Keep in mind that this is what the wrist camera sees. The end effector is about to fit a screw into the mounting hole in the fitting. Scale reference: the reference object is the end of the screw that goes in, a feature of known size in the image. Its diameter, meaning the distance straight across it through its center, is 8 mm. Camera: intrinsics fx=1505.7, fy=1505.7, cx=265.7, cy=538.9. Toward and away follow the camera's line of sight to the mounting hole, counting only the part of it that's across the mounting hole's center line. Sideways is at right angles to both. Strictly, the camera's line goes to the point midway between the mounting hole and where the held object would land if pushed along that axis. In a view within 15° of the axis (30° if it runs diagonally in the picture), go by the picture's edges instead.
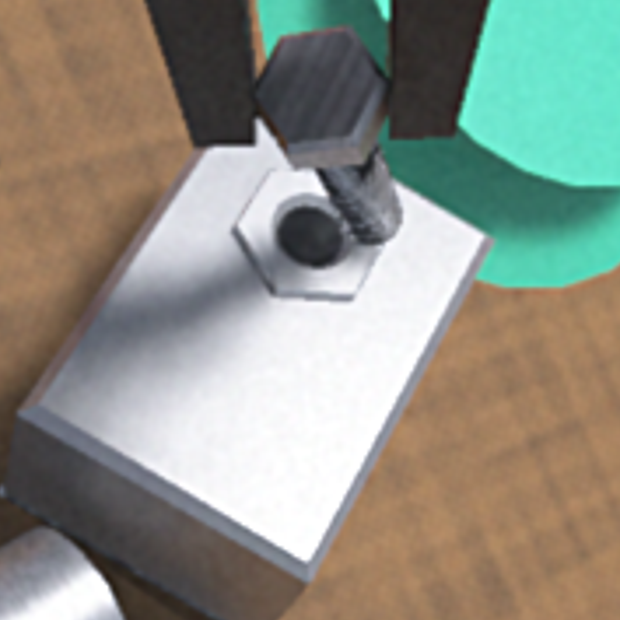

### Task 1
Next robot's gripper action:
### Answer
Tilt the screw's rear end 15.8° right and 23.4° farther from the camera, pivoting on its tip. Shift the screw 5.9 mm left and 3.0 mm closer to the camera. Then push it straight in.
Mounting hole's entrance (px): (312, 230)
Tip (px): (372, 217)
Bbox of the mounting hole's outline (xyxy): [279, 200, 345, 261]
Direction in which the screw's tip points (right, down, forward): [0.20, 0.10, 0.97]
